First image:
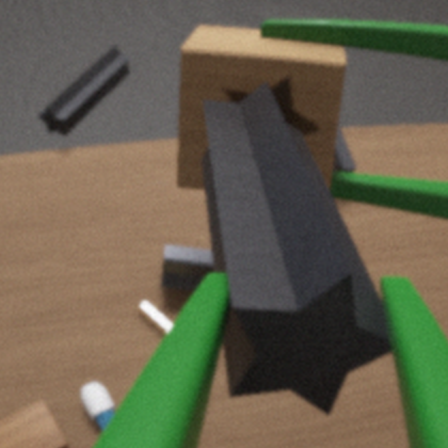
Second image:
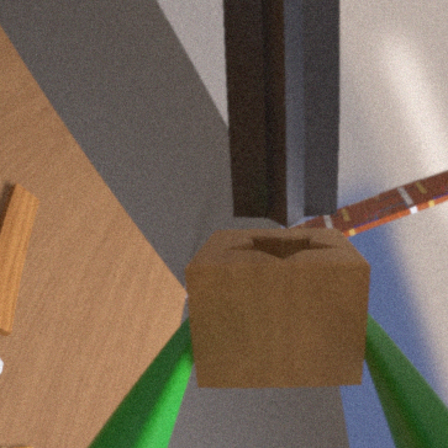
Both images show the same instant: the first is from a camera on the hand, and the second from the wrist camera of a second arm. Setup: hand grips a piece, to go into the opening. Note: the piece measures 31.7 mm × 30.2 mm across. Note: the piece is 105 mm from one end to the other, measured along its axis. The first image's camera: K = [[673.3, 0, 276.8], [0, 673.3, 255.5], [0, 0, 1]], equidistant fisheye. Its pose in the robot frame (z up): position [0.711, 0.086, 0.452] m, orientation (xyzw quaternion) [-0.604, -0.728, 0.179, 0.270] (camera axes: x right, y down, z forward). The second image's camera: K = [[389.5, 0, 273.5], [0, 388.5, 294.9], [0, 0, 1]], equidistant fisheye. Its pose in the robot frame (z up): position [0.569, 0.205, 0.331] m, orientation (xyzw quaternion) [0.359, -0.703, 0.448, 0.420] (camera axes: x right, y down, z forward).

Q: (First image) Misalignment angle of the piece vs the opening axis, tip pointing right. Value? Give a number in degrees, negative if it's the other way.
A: -11.0
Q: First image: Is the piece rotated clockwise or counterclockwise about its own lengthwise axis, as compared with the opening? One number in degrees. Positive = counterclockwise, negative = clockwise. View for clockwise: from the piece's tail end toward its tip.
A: +1.3
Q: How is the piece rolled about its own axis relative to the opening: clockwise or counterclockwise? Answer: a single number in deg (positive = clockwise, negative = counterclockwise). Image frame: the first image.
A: -1.3
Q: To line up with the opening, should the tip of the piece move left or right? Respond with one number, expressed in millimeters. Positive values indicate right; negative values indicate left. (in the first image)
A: +6
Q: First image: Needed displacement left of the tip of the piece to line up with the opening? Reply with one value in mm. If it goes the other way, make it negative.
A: -6
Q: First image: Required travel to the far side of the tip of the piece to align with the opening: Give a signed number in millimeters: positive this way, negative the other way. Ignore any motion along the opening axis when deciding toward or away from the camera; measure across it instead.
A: 0
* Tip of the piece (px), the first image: (246, 130)
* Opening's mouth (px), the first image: (267, 125)
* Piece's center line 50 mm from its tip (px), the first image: (268, 205)
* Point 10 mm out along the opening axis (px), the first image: (264, 136)
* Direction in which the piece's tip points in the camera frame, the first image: [-0.14, -0.52, 0.84]
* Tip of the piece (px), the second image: (284, 210)
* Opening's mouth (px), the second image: (281, 244)
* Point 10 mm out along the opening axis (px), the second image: (281, 212)
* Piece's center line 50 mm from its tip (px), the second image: (281, 50)
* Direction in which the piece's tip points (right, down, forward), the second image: [0.02, 0.86, 0.52]
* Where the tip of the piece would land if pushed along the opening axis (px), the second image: (285, 240)
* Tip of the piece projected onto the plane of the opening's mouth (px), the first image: (249, 119)
